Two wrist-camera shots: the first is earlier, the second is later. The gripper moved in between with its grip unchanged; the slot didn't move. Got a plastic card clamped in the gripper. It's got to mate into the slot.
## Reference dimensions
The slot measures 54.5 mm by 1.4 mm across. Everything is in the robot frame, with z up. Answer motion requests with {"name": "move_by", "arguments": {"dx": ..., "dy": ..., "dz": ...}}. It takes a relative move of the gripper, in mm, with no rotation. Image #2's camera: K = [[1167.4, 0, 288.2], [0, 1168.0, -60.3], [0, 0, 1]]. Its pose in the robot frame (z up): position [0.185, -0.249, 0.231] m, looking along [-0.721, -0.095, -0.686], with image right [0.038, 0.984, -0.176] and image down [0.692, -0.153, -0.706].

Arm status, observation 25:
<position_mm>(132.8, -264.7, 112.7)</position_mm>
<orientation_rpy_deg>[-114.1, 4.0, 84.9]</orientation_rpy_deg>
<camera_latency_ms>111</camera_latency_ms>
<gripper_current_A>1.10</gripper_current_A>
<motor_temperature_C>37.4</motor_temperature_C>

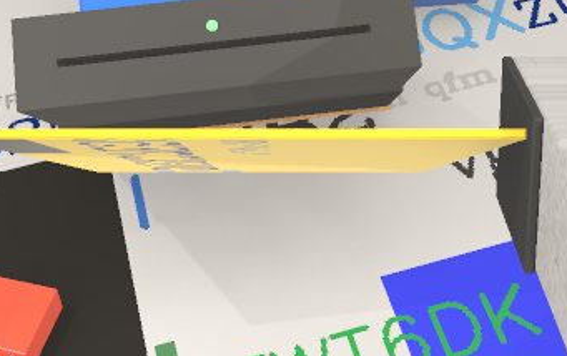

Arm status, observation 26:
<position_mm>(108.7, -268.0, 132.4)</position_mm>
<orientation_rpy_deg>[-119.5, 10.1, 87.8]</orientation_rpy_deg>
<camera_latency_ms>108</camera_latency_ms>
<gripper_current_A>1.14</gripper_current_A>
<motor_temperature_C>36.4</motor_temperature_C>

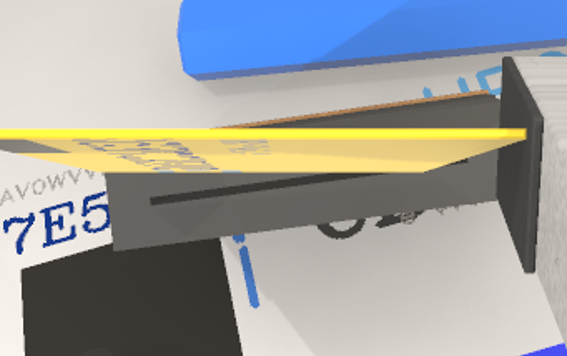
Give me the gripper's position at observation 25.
(132.8, -264.7, 112.7)
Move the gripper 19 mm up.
{"name": "move_by", "arguments": {"dx": 0.0, "dy": 0.0, "dz": 19.0}}
